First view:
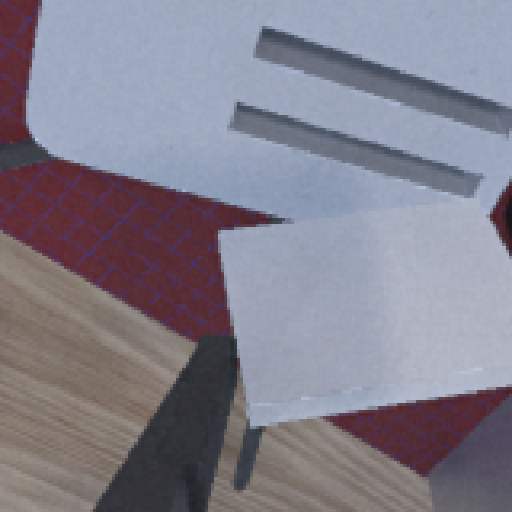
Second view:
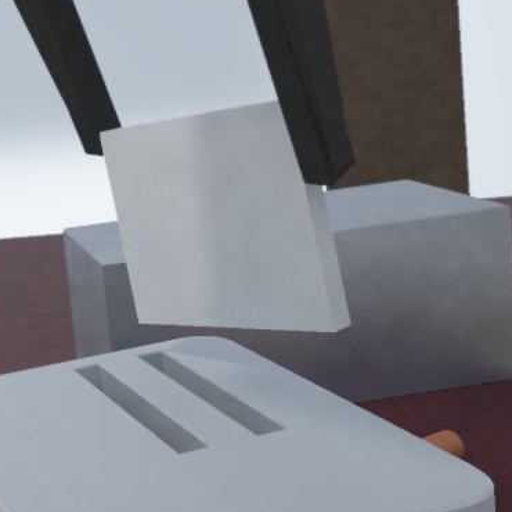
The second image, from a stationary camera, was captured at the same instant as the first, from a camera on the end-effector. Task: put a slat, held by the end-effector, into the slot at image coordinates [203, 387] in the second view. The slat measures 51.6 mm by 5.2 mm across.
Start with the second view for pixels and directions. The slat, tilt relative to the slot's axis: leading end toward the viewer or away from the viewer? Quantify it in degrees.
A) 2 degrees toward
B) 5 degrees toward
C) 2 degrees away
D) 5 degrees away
B
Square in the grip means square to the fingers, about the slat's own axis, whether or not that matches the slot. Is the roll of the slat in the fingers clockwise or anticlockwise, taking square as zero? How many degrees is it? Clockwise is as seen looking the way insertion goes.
anticlockwise, 1 degree
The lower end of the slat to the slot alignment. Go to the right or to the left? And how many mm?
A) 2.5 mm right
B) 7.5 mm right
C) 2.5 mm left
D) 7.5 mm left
D
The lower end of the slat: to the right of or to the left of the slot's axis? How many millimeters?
right, 7.5 mm
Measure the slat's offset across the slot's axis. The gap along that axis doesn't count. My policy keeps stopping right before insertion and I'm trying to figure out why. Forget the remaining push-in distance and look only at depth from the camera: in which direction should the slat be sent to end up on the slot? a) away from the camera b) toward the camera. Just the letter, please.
b
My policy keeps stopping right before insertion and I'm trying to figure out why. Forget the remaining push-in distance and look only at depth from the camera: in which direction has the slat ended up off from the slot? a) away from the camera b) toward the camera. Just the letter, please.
a
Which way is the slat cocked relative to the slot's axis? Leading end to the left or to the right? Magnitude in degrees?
right, 6 degrees
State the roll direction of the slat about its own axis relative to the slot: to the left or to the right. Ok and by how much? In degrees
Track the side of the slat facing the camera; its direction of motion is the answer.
right, 22 degrees
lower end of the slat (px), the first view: (349, 224)
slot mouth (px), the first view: (360, 154)
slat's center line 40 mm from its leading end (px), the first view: (401, 369)
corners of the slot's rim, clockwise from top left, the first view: (237, 103), (484, 177), (470, 200), (228, 130)
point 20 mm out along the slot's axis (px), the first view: (369, 215)
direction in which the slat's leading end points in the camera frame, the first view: [-0.20, -0.68, 0.70]
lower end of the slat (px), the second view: (235, 324)
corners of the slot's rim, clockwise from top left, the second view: (137, 355), (161, 350), (287, 427), (258, 434)
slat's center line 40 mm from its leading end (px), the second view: (196, 138)
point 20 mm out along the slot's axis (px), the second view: (195, 295)
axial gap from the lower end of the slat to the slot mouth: 12.0 mm
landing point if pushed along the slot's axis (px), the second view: (240, 378)
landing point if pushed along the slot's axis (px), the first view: (345, 188)
